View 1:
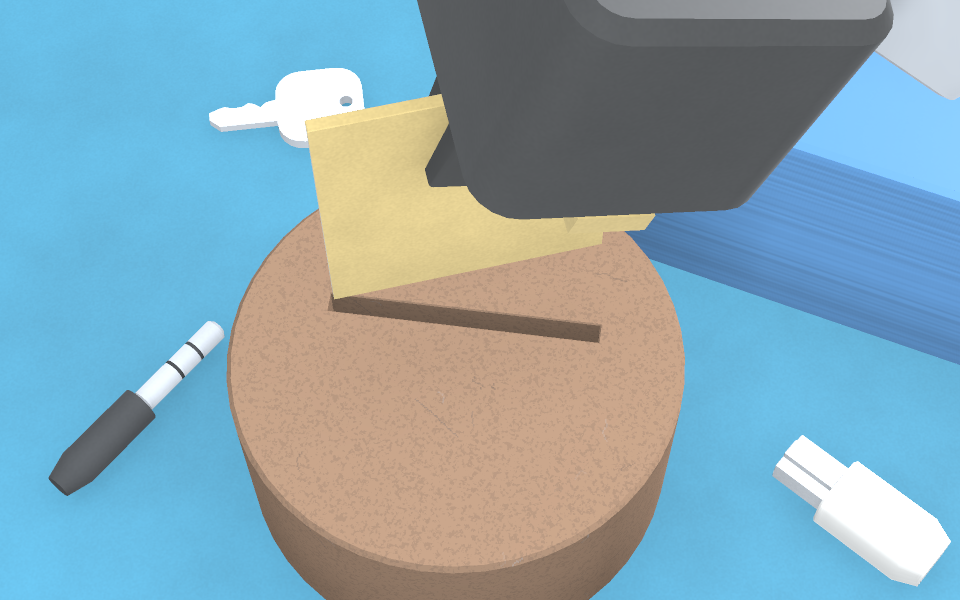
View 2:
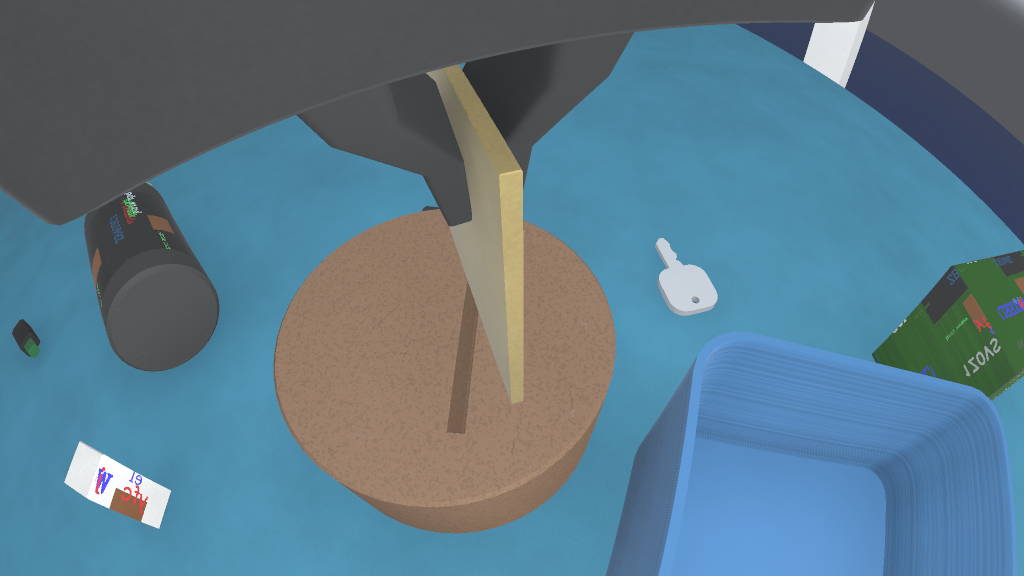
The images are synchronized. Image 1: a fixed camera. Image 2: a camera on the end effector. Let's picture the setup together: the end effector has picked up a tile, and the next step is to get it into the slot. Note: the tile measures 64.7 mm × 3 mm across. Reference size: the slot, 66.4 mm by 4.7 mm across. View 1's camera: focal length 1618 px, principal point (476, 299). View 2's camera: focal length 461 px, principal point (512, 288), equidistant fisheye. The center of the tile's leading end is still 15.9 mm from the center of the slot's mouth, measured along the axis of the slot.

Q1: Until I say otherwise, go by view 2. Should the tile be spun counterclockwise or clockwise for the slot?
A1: Clockwise

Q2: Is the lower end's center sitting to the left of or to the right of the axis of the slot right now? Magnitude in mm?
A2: right, 4.8 mm

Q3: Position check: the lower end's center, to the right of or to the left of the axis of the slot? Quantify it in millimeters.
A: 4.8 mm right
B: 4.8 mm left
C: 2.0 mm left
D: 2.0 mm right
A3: A

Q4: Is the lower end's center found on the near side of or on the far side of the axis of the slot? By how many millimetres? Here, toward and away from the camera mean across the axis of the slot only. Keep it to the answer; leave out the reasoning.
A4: near side, 1.7 mm

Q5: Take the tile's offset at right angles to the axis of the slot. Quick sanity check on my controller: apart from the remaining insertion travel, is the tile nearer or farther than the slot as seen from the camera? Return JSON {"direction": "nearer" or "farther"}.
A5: {"direction": "nearer"}
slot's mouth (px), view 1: (463, 317)
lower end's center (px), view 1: (467, 266)
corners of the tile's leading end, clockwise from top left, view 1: (331, 288), (598, 233), (601, 244), (334, 299)
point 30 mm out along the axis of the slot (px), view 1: (461, 252)
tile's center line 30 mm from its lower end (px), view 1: (466, 196)
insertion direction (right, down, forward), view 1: [0.00, 0.50, 0.87]
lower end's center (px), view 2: (480, 299)
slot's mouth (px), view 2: (467, 329)
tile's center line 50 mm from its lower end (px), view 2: (461, 146)
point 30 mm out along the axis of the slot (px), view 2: (456, 263)
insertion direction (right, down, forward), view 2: [0.02, 0.62, 0.79]
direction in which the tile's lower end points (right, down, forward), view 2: [0.02, 0.62, 0.79]
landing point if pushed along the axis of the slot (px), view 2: (484, 331)
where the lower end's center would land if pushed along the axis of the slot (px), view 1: (468, 300)

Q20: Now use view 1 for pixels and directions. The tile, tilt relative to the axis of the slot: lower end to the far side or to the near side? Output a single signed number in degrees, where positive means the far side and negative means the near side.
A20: 0
